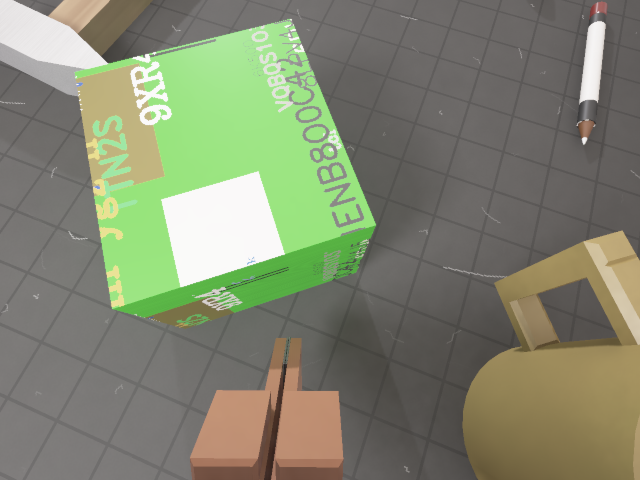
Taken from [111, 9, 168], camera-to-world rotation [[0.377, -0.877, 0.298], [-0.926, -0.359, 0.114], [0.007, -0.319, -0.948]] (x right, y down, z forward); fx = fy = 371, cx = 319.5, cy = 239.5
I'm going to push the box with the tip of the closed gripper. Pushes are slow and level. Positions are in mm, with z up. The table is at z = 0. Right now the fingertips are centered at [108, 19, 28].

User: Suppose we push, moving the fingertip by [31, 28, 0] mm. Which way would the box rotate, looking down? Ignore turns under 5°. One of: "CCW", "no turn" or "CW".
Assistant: no turn
